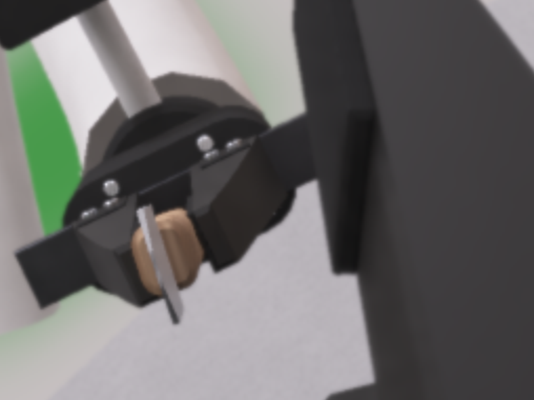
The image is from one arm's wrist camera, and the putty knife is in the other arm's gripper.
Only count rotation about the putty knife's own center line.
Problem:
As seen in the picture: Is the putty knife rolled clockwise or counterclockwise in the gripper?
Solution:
Clockwise

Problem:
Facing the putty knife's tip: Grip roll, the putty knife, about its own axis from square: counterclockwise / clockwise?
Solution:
Clockwise
